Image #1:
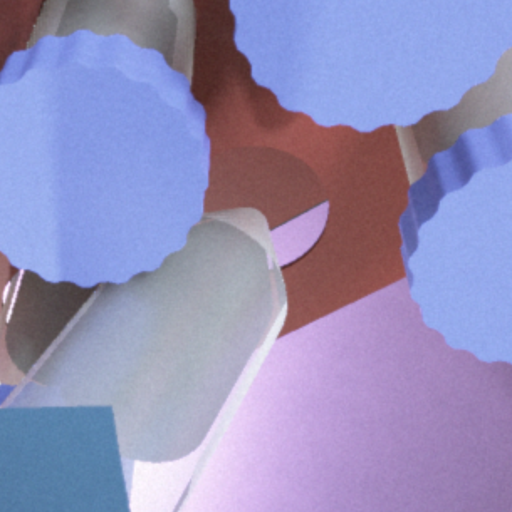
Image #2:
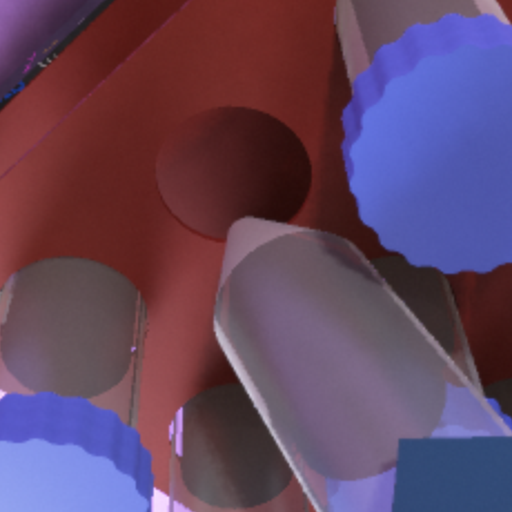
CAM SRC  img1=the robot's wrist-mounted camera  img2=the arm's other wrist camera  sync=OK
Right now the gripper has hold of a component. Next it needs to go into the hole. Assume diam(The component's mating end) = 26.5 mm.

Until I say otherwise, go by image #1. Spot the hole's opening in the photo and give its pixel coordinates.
x=251, y=213
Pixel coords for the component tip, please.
x=248, y=224
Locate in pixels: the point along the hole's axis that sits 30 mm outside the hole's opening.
x=253, y=304
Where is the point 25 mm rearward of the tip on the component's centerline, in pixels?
x=201, y=294
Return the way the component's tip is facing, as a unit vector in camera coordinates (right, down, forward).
[0.45, -0.50, 0.74]
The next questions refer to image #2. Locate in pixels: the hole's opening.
x=235, y=177
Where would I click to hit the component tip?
x=246, y=234
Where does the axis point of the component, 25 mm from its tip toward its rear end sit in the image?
x=298, y=309
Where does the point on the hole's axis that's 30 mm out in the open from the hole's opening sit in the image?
x=237, y=266
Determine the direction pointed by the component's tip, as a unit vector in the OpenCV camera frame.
[-0.47, -0.53, 0.70]
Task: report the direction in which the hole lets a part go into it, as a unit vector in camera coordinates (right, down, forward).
[-0.18, -0.58, 0.80]
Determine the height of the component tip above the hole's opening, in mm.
12.2
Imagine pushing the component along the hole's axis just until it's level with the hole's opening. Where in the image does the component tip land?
x=244, y=200
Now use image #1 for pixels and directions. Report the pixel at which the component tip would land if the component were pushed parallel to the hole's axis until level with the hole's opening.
x=248, y=190
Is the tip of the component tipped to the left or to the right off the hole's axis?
Right
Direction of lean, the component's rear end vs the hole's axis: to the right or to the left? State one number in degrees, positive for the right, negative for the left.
-17
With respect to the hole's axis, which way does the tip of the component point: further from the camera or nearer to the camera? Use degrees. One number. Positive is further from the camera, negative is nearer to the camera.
3
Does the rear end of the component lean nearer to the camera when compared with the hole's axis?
Yes
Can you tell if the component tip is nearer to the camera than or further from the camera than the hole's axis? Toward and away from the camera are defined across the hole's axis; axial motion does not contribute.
Nearer
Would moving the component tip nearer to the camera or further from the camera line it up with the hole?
Further
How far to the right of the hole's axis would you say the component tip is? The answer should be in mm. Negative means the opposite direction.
-0.6
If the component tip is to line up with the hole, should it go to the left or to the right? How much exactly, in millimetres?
0.6 mm right
